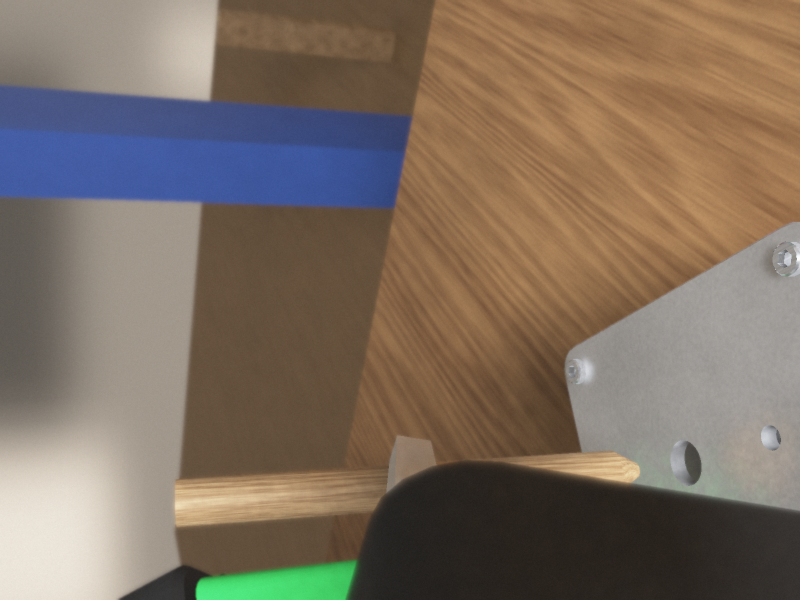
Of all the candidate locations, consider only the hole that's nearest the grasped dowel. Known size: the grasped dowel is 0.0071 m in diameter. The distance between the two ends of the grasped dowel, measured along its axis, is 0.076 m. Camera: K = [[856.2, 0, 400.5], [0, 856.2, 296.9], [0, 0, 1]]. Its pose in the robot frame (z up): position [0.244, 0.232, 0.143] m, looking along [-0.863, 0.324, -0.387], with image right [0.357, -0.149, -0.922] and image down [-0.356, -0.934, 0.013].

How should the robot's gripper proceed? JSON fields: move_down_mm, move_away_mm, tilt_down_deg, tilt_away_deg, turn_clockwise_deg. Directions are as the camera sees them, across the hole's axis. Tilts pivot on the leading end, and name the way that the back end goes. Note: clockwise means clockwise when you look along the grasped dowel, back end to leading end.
{"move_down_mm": -0.3, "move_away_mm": -1.0, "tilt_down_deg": 2, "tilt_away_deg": -10, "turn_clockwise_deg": 0}
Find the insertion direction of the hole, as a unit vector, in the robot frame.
[0.00, 0.00, -1.00]
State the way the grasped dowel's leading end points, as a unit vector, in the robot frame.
[0.17, -0.05, -0.98]
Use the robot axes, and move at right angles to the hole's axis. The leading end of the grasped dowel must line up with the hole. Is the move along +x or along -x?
+x
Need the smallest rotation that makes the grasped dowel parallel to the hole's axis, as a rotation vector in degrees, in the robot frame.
[3, 10, 0]
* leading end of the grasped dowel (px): (636, 470)
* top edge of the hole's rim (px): (681, 440)
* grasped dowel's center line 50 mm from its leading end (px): (345, 491)
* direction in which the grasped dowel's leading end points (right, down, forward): [0.98, -0.02, 0.22]
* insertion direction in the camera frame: [0.92, -0.01, 0.39]
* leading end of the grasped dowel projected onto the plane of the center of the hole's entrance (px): (681, 465)
